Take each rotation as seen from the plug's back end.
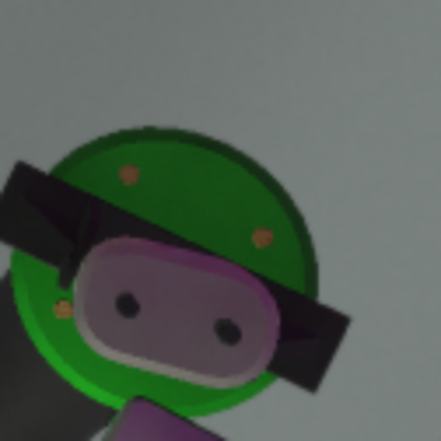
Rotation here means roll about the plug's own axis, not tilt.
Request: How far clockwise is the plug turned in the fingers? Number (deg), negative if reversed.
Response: 12
